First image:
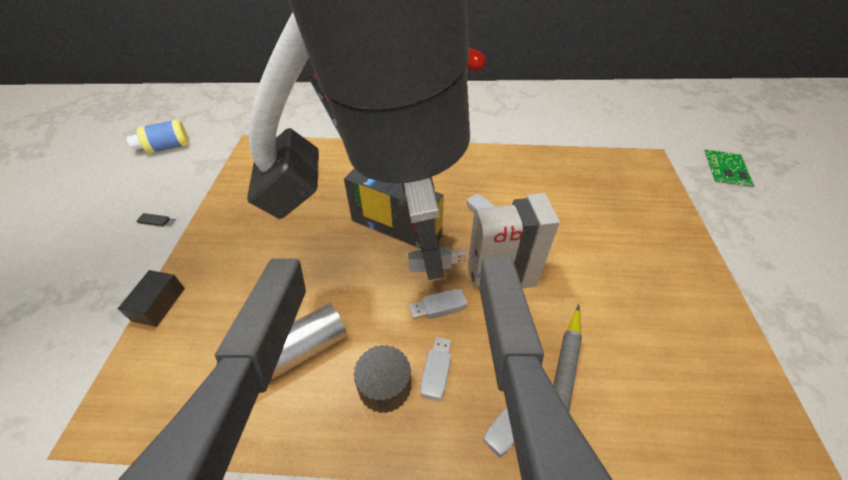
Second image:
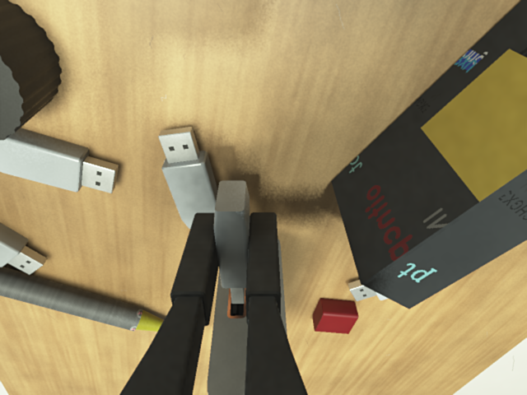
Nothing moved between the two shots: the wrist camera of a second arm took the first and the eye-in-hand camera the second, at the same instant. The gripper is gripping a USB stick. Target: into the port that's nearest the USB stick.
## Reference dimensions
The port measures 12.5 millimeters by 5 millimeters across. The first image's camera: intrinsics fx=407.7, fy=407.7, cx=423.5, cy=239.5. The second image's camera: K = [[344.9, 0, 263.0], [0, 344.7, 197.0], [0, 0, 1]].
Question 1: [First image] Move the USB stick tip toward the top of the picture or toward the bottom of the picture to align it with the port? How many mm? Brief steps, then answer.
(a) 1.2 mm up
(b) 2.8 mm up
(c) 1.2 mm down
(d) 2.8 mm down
Tip at (465, 255), port at (476, 255)
Gap along the axis ≈ 8.1 mm
Pushed straight in, it lands at (475, 254)
Its miss has a component of 1.6 px toward the top of the picture
Scale that way ≈ 1.29 px/mm
Offset = 1.6 / 1.29 = 1.2 mm
=> c
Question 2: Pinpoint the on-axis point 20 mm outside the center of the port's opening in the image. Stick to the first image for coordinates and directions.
(450, 259)
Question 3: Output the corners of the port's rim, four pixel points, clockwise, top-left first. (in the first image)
(476, 248), (477, 253), (476, 263), (474, 258)
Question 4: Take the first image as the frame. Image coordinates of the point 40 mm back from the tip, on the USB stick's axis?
(414, 261)
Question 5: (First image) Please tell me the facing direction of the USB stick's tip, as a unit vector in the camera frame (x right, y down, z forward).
[0.99, -0.12, 0.10]
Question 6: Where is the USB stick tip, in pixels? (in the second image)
(239, 290)
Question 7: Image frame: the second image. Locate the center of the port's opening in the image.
(237, 301)
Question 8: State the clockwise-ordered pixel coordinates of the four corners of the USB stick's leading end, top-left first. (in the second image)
(234, 277), (245, 276), (244, 304), (231, 304)
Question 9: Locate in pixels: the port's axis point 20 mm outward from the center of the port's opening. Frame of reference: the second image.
(234, 267)
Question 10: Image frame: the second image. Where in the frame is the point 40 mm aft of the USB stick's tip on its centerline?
(232, 207)
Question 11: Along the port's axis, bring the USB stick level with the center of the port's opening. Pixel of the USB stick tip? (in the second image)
(240, 302)
